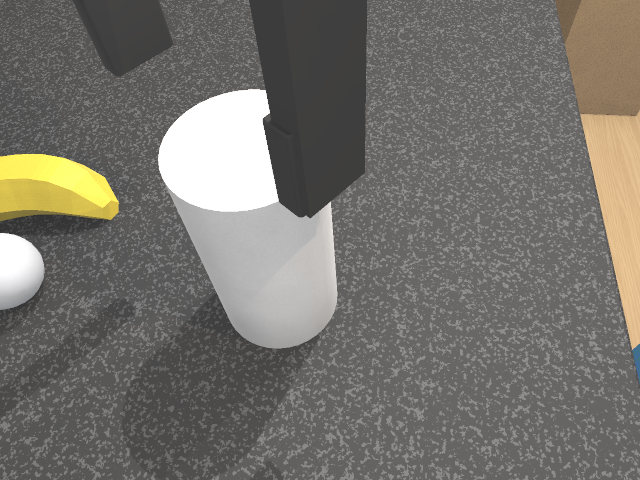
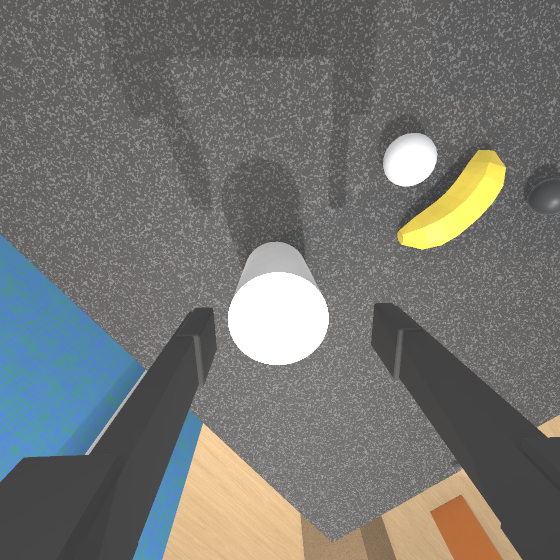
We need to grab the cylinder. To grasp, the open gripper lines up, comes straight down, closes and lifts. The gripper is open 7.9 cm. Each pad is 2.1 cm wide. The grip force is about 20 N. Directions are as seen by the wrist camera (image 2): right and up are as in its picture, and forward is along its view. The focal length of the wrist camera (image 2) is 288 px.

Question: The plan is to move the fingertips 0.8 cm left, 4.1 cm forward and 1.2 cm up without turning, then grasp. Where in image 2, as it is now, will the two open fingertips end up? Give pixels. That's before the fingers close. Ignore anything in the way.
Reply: (217, 300) and (339, 297)

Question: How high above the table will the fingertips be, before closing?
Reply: 6.7 cm

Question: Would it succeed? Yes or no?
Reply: Yes

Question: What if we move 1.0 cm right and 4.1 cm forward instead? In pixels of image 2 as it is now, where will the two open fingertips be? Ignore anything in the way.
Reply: (245, 318) and (367, 315)

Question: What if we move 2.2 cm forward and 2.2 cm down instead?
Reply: (224, 361) and (359, 357)

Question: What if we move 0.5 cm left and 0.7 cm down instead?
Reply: (204, 342) and (361, 338)

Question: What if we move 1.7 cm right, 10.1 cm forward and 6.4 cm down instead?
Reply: (261, 384) and (354, 381)

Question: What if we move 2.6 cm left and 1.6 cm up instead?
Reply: (162, 298) and (319, 293)

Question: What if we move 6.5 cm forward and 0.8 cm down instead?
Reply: (235, 325) and (343, 322)

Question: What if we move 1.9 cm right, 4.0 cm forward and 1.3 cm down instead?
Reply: (258, 339) and (381, 335)

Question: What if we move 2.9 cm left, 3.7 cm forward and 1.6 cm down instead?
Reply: (182, 345) and (308, 341)
